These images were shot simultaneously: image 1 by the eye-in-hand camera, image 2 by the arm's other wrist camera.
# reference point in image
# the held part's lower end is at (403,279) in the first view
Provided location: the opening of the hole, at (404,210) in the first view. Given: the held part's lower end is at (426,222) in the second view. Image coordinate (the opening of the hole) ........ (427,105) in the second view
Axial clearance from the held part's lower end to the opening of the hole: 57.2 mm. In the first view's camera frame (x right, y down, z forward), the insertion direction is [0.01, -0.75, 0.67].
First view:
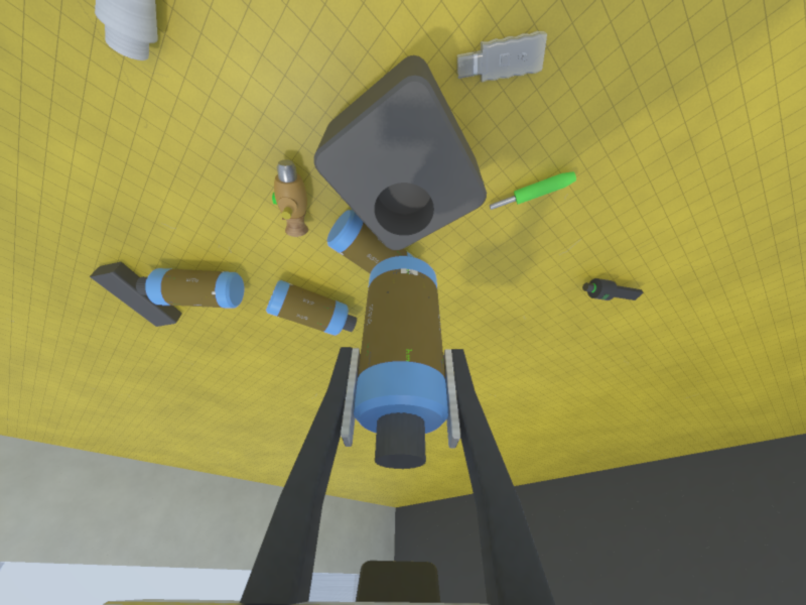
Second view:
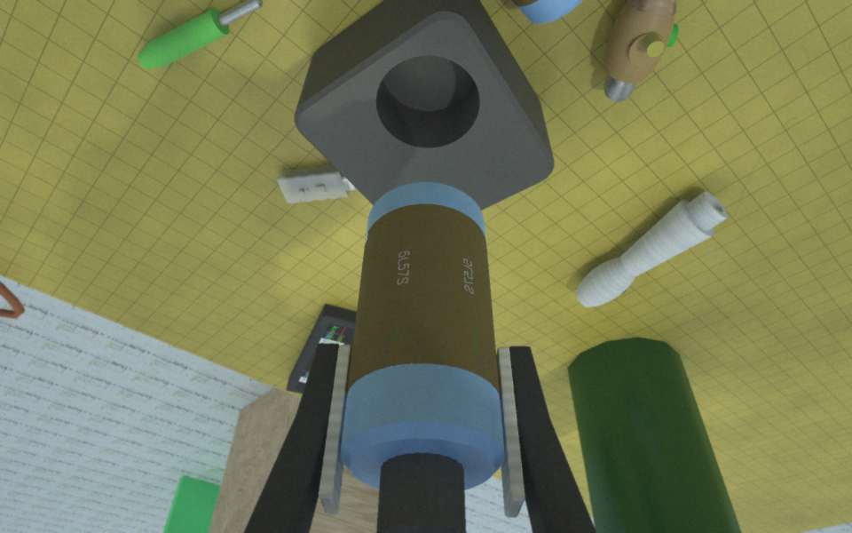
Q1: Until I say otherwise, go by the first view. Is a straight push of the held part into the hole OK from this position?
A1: Yes. It's lined up and straight, so guide it straight in.
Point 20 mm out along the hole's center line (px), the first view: (403,231)
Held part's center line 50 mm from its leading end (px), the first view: (401,376)
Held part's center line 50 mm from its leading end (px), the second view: (423,390)
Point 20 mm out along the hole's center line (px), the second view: (427,140)
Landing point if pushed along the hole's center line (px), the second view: (427,105)
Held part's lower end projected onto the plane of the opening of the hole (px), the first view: (404,210)
